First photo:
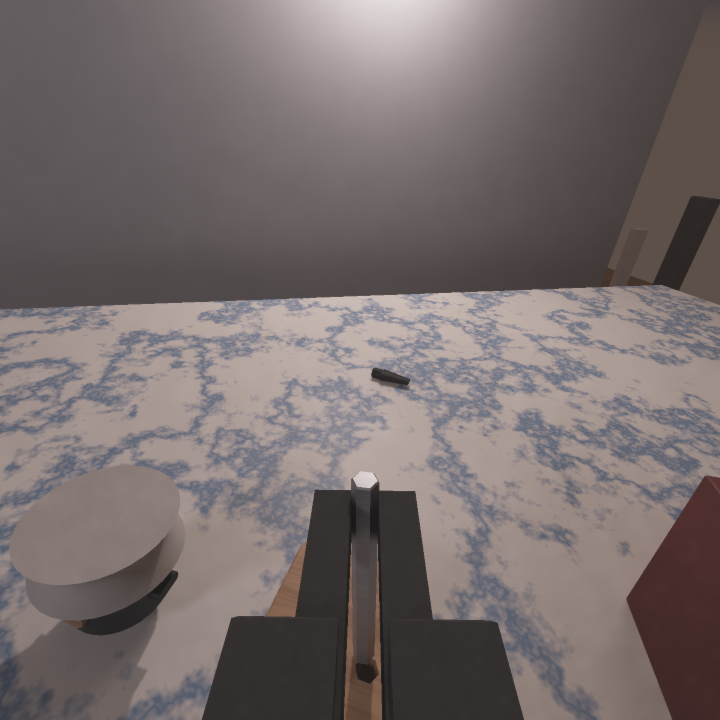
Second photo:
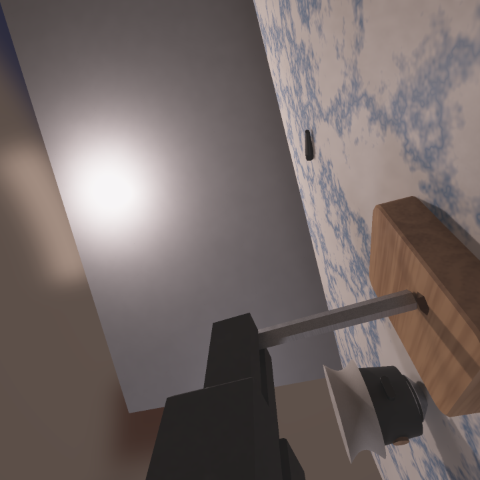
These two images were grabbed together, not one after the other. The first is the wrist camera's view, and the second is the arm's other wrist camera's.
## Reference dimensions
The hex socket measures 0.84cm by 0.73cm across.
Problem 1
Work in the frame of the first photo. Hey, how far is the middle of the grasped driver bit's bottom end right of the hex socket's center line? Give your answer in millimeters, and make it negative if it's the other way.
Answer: -2.0

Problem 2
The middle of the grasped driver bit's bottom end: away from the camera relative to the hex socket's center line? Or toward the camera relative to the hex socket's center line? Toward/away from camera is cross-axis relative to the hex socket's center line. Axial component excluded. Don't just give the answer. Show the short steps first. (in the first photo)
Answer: The first photo: tip at (363, 654), hex socket at (366, 669)
The second photo: tip at (413, 298), hex socket at (422, 303)
Let g be the gap along the axis, d the offset away from the first photo's camera, and s the offset to the right in the first photo
s ≈ -2.0 mm
In the first photo it looks 3.9 mm out along the axis: 0.44 g + 0.9 d + 0.01 s = 3.9
In the second photo it looks 2.2 mm out along the axis: 0.93 g + 0.2 d - 0.31 s = 2.2
Solving: g = 0.9 mm, d = 3.9 mm
Final answer: away

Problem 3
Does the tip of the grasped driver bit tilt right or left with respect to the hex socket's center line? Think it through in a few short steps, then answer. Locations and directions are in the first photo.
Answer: Tip at (363, 654)
50 mm back along its center line: (364, 556)
If it were straight, that would be at (380, 559)
The difference has a component of 15.9 px left
At about 3.48 px/mm, that's 15.9 / 3.48 = 4.6 mm
Its rear end leans asin(4.6 / 50) = 5° that way, so its tip points right
Final answer: right
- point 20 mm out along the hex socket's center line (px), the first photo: (373, 635)
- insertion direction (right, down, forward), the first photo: [-0.09, 0.88, 0.47]
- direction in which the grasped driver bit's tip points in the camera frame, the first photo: [0.00, 0.89, 0.46]
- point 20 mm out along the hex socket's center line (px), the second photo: (363, 315)
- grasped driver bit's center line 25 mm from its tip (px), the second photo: (344, 316)
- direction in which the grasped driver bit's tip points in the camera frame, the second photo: [0.93, -0.31, -0.18]
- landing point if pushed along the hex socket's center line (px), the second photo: (415, 298)
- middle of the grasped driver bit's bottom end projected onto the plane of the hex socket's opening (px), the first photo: (363, 655)
